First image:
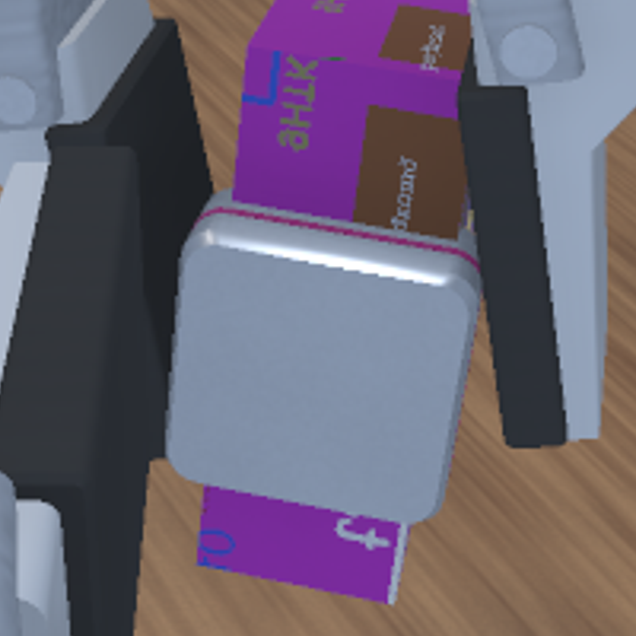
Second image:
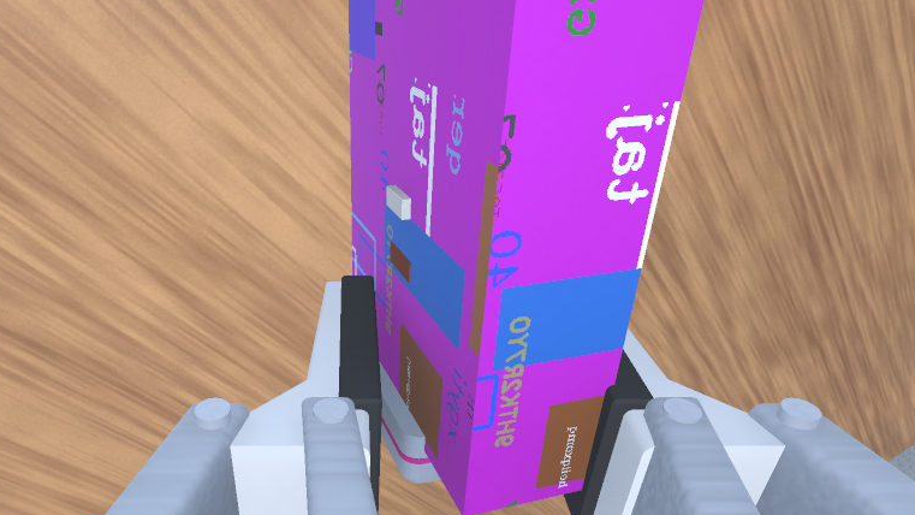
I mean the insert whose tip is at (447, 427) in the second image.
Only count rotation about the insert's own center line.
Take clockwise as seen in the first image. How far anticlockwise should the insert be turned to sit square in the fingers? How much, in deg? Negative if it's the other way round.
+16
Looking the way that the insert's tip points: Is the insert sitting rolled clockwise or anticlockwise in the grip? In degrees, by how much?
16° anticlockwise
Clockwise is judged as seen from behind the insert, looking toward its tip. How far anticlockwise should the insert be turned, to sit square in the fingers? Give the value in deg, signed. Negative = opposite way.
-16
